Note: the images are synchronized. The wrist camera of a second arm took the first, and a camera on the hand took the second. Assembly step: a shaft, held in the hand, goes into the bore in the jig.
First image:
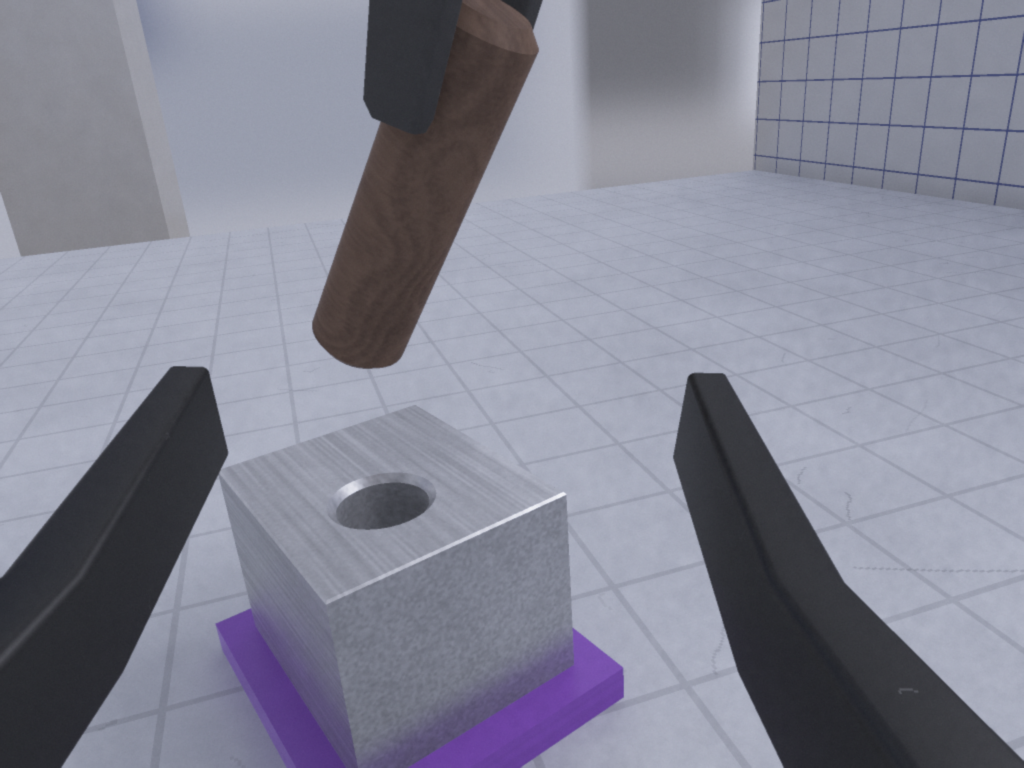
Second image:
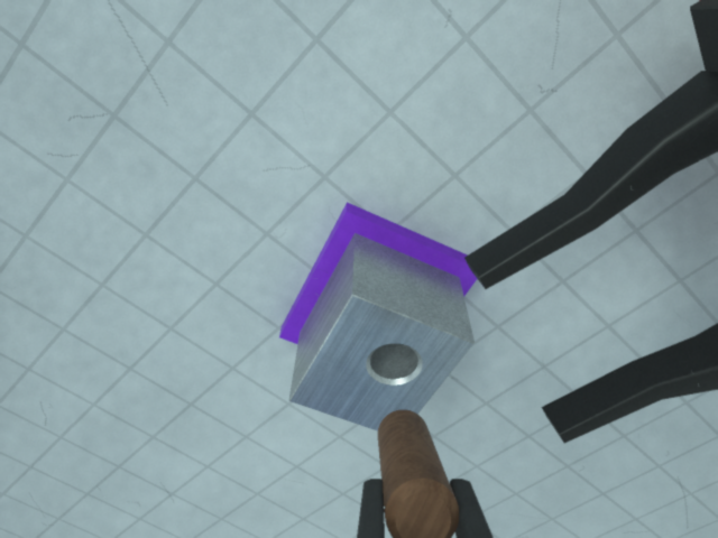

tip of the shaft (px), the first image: [355, 345]
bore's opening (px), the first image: [381, 499]
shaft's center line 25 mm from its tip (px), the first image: [407, 214]
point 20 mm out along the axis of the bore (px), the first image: [365, 395]
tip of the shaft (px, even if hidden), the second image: [402, 432]
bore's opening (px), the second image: [394, 364]
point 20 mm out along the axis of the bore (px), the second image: [396, 409]
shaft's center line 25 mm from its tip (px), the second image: [410, 464]
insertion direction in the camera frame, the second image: [0.01, -0.55, 0.84]
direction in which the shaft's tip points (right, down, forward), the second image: [0.00, -0.02, 1.00]
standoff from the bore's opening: 29.4 mm
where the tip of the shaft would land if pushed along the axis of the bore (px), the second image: [398, 363]
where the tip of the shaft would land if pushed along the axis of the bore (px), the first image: [379, 503]

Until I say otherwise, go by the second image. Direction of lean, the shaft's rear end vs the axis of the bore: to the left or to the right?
right

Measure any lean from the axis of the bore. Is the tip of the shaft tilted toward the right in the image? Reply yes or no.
no

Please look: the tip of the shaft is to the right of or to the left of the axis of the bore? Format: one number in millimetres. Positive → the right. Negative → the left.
1.4

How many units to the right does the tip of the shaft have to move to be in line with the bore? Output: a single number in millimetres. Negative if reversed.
-1.4

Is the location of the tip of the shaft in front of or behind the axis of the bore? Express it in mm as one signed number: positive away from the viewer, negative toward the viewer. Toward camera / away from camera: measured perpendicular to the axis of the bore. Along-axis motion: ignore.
-0.5

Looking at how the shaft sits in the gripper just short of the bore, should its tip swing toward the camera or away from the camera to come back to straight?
Its tip should swing 32° toward the camera.
